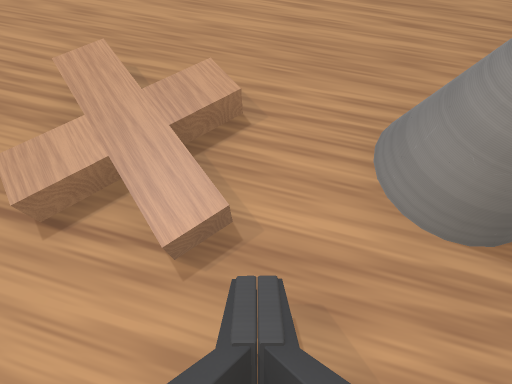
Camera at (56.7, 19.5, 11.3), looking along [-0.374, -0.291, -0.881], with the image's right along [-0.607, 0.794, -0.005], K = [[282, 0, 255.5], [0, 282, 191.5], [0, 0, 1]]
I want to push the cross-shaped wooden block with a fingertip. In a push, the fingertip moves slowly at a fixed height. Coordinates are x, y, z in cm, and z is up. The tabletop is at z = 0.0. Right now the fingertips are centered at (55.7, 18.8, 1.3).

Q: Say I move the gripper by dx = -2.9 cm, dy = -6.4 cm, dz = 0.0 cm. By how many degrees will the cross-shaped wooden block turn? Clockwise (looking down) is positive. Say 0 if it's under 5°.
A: -8

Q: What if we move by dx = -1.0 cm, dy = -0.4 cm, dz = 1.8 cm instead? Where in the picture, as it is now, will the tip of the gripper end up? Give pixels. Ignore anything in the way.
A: (267, 257)

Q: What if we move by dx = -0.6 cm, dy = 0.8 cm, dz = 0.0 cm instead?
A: (286, 303)

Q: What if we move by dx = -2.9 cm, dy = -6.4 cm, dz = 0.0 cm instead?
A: (180, 152)
